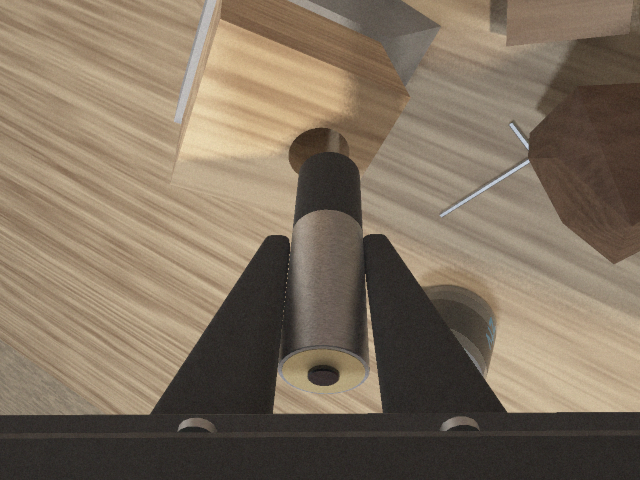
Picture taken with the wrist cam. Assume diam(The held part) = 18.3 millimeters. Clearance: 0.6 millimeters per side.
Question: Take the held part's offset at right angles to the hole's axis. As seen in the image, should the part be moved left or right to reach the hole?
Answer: Left

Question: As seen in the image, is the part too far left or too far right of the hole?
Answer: Too far right

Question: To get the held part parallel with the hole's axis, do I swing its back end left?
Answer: no

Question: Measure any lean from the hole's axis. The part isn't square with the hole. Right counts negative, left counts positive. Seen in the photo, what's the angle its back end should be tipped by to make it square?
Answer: -8°

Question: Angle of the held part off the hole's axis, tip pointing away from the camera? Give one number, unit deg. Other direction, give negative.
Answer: 2
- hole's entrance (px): [319, 154]
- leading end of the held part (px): [329, 177]
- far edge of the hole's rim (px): [324, 179]
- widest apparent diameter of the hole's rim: 62 px
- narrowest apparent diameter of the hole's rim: 52 px
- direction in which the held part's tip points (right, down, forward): [0.03, -0.69, 0.72]
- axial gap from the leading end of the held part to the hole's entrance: 12.5 mm
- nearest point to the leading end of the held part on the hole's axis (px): [323, 178]
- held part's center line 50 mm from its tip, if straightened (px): [358, 310]
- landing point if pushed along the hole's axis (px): [324, 153]
